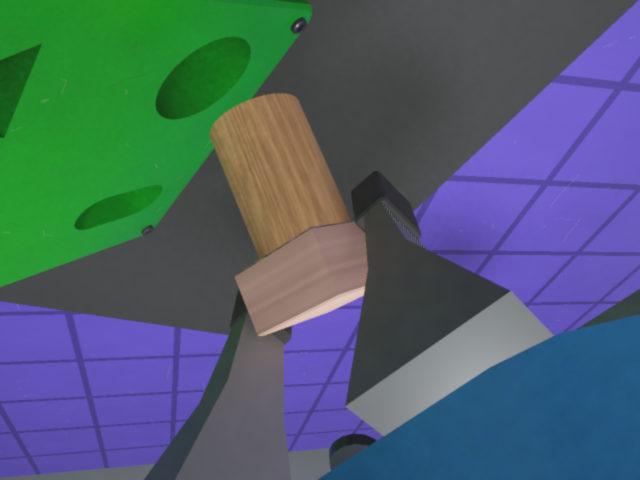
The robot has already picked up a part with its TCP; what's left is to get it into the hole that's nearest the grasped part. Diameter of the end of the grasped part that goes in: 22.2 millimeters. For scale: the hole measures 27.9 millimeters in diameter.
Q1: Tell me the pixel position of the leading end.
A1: (255, 121)
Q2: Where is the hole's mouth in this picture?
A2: (204, 80)
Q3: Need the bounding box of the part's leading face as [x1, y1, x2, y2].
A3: [209, 93, 299, 145]
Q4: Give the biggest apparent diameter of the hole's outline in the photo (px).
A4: 114
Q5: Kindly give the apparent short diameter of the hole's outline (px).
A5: 54
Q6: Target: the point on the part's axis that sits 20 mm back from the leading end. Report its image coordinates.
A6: (288, 197)
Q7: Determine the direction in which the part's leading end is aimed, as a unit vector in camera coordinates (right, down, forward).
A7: [-0.39, -0.90, 0.17]
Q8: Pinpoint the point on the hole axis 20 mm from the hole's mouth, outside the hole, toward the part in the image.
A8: (253, 142)
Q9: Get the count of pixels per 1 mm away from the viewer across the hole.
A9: 1.9
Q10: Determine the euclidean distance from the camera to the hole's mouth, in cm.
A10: 14.2 cm
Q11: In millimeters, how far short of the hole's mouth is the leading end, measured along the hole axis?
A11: 18.0 mm
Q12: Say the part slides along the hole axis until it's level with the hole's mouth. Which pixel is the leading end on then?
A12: (209, 63)
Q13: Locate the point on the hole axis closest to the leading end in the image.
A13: (248, 136)
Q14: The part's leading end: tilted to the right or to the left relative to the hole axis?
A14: right
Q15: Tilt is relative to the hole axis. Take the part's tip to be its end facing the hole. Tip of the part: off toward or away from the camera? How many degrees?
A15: Away, 4°
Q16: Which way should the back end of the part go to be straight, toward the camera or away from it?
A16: Away from the camera, by 4°.
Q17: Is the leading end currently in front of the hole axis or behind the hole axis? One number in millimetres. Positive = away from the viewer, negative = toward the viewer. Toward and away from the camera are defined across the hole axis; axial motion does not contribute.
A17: -5.2
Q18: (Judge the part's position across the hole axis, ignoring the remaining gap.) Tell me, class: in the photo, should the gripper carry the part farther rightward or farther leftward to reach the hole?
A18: It should carry it farther leftward.
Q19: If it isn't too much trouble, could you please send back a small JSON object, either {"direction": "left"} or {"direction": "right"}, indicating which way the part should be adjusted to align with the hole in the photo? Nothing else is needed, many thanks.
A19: {"direction": "left"}
